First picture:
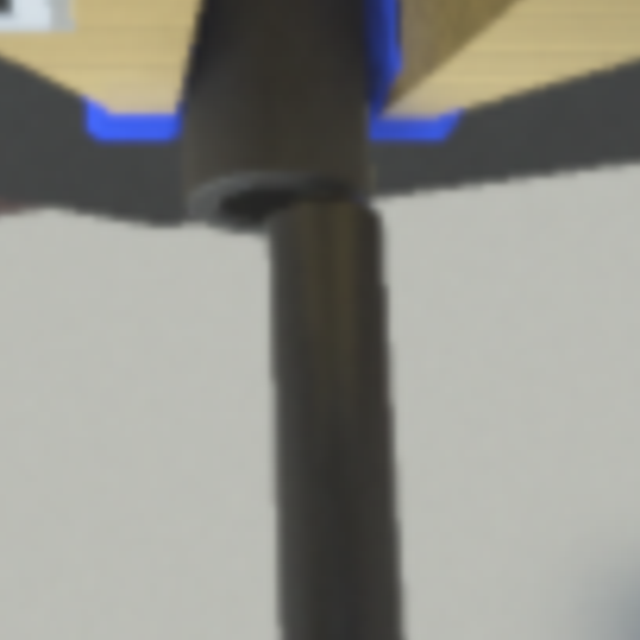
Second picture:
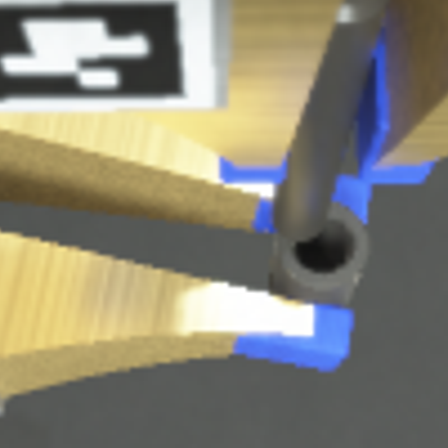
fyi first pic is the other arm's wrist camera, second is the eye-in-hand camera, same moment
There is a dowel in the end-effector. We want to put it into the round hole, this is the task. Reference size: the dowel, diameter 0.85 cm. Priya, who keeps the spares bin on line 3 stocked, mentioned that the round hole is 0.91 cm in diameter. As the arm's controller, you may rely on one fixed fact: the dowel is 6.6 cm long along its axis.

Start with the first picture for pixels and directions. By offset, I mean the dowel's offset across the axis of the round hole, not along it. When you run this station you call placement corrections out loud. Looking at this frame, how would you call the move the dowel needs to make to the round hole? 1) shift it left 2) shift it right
1
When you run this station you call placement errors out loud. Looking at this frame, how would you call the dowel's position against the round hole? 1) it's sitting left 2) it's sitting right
2
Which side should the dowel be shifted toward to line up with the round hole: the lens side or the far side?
the far side
